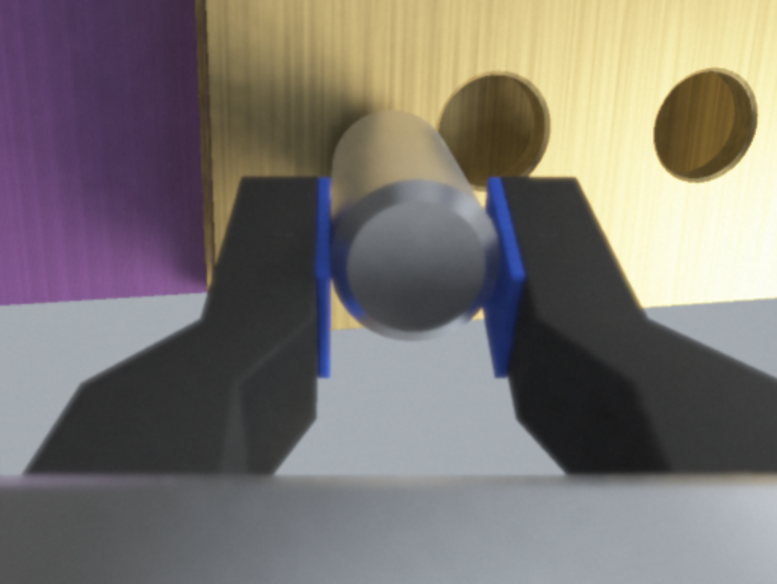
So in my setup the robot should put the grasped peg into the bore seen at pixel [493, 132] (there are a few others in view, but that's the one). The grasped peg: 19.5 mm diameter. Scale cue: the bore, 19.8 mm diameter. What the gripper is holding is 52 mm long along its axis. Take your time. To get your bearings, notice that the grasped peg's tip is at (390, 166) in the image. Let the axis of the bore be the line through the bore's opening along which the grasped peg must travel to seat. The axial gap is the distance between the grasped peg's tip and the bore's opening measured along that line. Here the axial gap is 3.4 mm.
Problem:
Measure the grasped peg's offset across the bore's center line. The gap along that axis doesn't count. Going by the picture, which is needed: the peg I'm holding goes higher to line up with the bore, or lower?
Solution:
higher
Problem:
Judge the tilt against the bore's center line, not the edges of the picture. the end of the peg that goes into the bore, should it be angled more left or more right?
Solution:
left
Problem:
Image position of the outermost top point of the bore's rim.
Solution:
(497, 75)
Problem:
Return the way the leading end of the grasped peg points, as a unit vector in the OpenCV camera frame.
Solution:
[0.00, -0.32, 0.95]
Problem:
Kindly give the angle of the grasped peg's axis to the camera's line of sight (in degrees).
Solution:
13 degrees
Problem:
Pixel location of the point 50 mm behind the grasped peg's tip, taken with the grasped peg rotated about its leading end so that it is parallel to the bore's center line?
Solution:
(502, 260)
